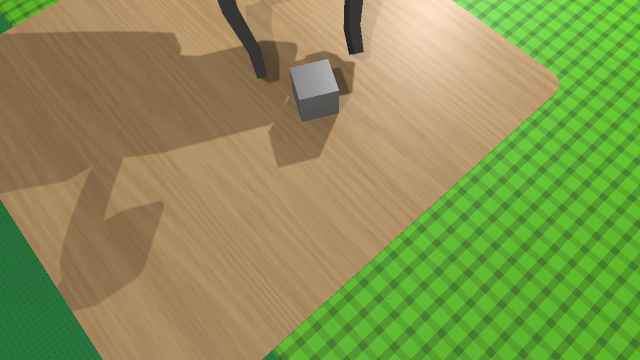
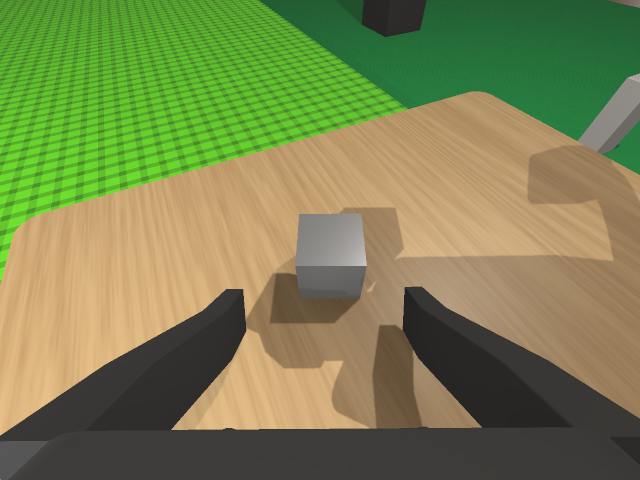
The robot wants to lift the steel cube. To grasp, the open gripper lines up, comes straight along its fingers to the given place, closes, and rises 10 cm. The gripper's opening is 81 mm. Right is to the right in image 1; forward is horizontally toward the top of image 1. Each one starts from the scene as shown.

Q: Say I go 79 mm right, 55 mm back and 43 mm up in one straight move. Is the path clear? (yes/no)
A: no

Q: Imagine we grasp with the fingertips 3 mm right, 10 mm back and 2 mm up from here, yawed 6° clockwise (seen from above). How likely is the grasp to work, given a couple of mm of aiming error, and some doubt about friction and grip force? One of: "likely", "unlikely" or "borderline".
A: likely

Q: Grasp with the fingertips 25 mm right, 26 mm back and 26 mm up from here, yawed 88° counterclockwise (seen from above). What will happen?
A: It's held firmly, and lifts cleanly.

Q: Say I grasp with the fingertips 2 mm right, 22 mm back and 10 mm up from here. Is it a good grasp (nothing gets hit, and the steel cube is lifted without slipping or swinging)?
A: Yes

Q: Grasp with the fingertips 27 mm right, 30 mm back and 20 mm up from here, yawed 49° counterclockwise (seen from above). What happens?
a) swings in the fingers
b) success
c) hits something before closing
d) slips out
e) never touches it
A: d

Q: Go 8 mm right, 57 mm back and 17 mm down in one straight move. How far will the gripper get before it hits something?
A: About 22 mm
